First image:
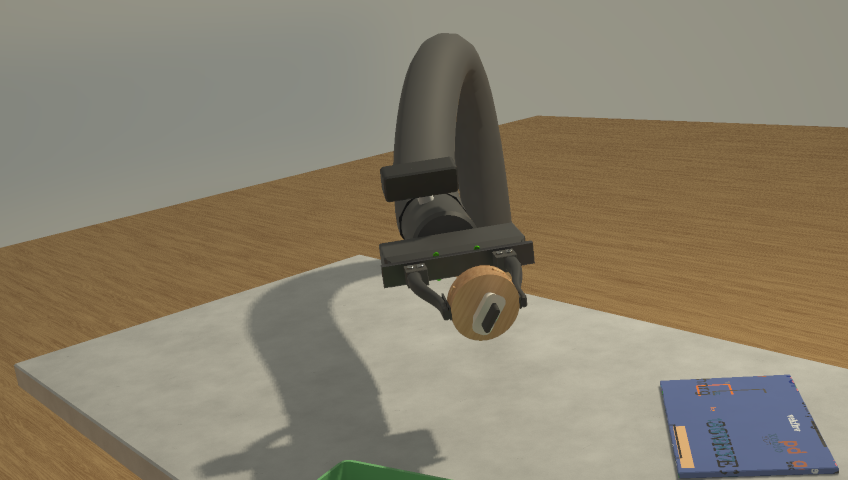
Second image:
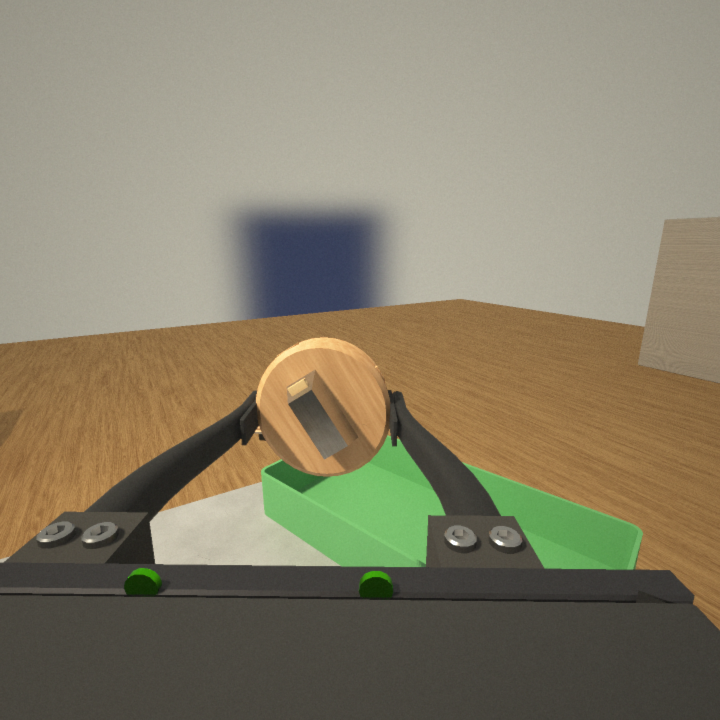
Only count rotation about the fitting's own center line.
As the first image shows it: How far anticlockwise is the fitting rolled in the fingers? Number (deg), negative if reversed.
-31.8

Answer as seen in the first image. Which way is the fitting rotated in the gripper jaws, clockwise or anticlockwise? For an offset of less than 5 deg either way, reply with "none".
clockwise

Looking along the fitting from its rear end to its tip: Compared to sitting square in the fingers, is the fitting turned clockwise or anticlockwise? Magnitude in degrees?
31.8 deg anticlockwise
